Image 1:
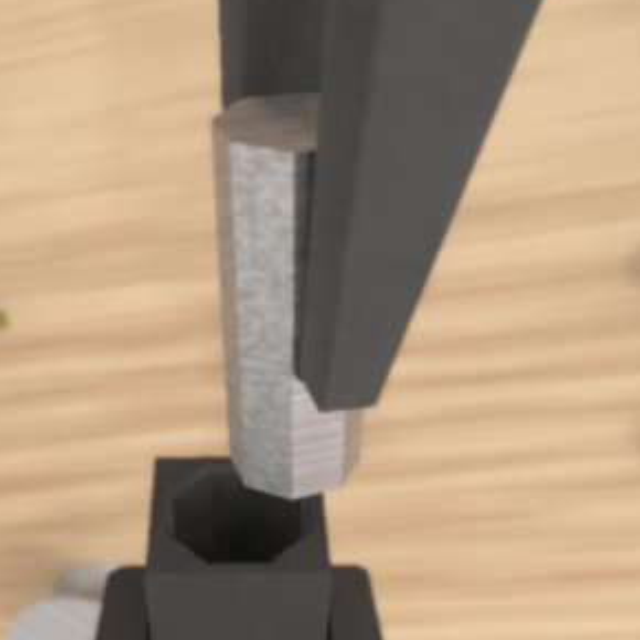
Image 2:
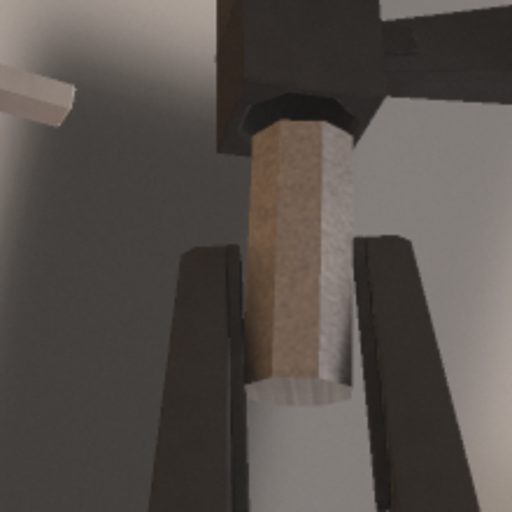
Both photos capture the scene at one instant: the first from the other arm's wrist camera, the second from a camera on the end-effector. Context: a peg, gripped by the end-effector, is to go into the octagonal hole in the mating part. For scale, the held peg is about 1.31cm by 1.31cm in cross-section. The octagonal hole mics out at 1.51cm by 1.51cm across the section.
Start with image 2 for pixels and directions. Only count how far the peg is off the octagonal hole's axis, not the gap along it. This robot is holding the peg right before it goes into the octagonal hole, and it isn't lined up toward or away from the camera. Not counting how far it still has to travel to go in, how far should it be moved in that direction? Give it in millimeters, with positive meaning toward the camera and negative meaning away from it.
-6 mm
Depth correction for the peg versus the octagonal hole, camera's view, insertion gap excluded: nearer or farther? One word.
farther
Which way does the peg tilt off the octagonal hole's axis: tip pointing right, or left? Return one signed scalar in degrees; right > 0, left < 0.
3
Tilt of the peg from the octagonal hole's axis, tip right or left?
right
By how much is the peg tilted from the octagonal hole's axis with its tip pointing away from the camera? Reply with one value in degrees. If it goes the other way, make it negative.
-1
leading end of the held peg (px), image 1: [294, 457]
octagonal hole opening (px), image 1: [237, 511]
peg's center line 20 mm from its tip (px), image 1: [296, 282]
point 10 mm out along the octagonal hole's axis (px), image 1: [237, 441]
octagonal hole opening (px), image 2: [297, 127]
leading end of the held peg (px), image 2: [303, 146]
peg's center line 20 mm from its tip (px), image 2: [300, 284]
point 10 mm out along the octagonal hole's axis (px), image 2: [300, 189]
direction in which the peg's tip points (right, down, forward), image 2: [0.01, -0.93, 0.37]
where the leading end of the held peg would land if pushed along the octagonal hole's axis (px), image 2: [301, 103]
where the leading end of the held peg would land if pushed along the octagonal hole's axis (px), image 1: [292, 503]
